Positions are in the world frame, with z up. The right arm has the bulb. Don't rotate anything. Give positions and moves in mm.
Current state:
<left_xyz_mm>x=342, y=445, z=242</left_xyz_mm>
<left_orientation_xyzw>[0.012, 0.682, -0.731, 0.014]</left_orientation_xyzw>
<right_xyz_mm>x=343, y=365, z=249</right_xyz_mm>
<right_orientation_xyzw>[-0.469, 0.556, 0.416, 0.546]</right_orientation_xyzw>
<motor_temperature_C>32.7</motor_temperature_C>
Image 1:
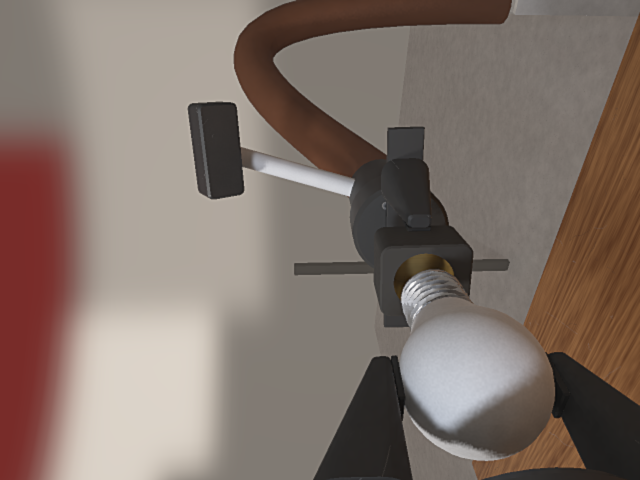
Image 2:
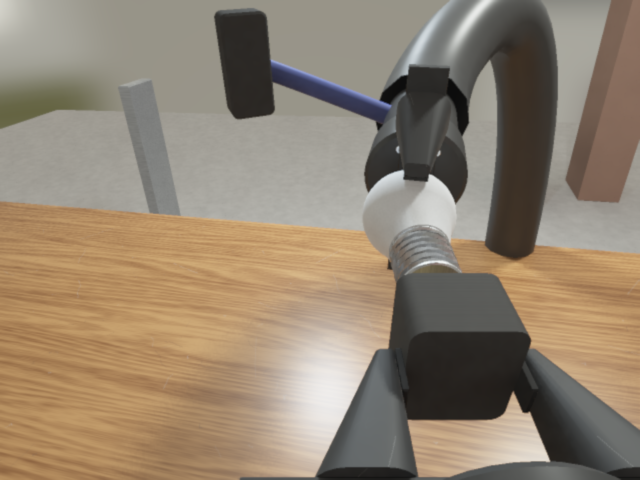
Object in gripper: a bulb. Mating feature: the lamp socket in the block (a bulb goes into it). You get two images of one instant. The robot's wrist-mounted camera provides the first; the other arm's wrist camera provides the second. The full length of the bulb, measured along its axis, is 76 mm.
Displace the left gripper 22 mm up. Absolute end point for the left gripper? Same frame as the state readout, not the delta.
x=342, y=445, z=264
